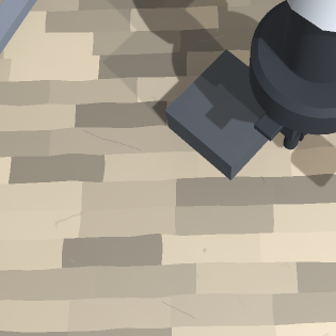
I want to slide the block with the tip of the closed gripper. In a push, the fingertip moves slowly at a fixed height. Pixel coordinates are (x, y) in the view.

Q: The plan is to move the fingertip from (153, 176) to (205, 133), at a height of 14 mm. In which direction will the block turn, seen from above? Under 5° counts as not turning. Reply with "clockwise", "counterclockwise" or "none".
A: none
